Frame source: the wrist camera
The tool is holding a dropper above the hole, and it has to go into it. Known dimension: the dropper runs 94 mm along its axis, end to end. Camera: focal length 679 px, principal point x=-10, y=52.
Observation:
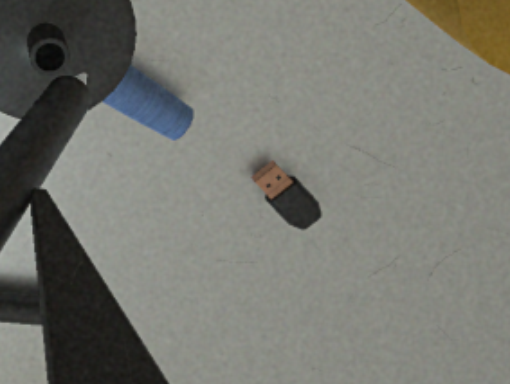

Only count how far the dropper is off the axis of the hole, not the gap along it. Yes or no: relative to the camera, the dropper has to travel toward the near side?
Yes
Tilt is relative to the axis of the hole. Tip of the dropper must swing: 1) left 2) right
1
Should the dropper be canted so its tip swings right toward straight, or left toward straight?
Left
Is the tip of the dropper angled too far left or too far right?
Too far right
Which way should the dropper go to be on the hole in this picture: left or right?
left
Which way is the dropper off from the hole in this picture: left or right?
right
